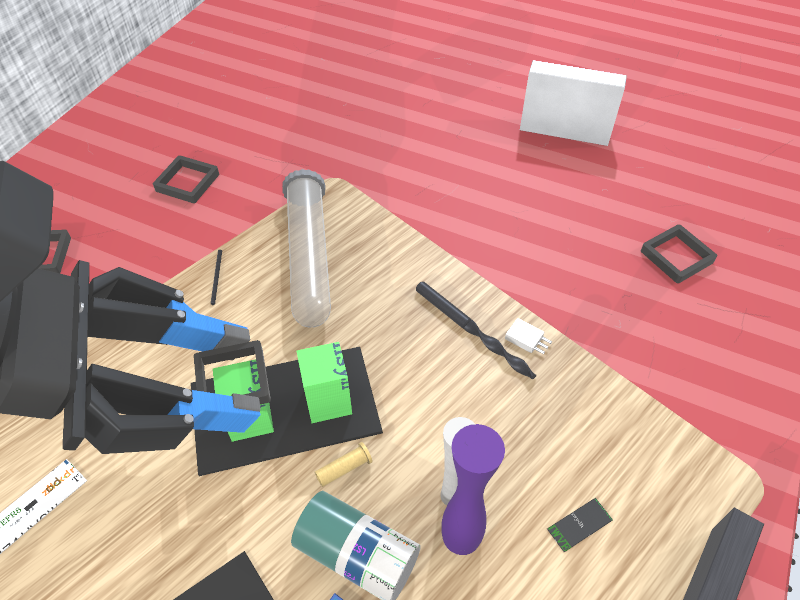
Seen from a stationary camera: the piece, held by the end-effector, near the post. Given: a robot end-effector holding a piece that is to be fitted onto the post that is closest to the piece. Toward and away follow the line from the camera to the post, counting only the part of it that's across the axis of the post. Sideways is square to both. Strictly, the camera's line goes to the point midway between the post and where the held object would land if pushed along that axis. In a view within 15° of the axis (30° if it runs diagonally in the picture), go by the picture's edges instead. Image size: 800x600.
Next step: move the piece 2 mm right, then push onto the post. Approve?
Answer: Yes. It's already straight, so go ahead.
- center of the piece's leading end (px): (233, 381)
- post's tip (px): (237, 382)
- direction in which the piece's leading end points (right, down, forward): [0.00, 0.62, 0.79]
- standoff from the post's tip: 0 mm
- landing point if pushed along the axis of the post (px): (233, 381)
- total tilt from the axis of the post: 0°
